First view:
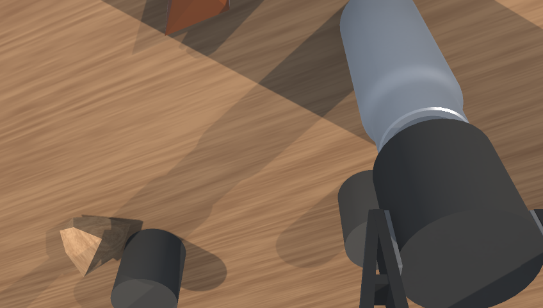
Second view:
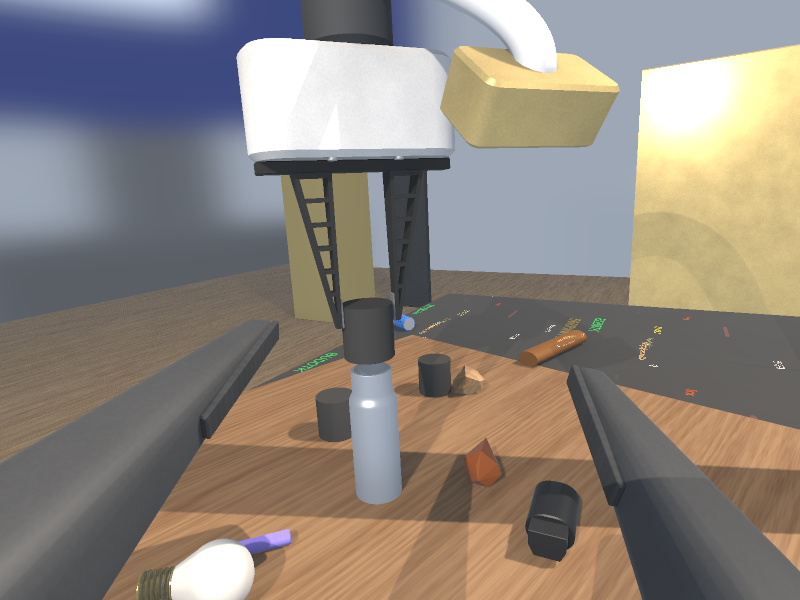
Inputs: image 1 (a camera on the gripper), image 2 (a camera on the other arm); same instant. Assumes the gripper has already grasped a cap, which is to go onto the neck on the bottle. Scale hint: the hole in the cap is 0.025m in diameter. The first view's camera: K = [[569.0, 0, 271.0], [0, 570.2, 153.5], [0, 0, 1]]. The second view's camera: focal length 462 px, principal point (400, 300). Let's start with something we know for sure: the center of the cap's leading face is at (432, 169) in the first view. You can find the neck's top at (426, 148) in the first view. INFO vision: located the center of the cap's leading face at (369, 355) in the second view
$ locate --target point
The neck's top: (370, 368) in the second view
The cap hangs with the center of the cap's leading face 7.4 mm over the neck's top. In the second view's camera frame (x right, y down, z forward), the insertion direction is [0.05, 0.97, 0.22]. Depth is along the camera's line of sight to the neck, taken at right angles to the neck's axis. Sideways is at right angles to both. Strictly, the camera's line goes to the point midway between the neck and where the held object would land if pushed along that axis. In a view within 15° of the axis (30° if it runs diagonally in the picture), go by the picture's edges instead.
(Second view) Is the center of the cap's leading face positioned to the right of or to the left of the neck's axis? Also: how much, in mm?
0 mm
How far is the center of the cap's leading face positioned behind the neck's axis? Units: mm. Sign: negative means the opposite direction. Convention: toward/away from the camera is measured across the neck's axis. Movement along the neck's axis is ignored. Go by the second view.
1
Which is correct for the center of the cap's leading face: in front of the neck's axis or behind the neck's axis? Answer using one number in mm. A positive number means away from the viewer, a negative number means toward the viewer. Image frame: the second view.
1
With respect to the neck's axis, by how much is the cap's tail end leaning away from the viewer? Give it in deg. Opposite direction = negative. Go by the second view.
0
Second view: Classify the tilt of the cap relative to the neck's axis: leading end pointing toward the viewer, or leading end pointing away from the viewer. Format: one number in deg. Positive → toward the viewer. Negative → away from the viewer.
0
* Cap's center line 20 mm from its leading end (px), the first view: (454, 226)
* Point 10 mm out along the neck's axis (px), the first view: (435, 173)
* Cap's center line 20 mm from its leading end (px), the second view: (367, 322)
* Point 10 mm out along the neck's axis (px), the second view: (369, 351)
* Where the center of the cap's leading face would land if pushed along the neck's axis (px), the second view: (370, 368)
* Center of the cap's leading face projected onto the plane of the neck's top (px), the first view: (426, 150)
